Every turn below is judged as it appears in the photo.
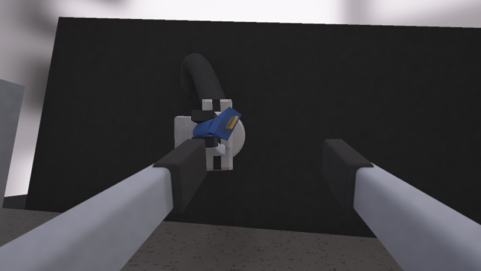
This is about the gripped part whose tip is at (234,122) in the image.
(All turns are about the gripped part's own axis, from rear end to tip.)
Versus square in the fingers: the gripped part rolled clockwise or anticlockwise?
clockwise

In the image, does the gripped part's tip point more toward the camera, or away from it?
toward

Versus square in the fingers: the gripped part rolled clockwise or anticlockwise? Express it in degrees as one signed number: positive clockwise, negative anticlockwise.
31
